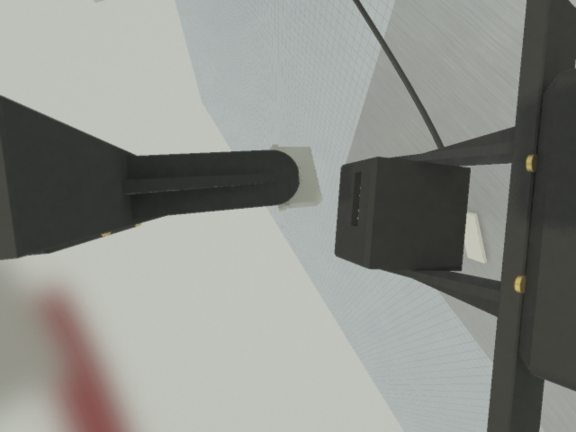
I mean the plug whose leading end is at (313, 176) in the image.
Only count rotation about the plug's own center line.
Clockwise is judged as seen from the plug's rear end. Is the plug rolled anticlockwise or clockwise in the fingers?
Anticlockwise

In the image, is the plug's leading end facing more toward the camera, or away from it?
Away
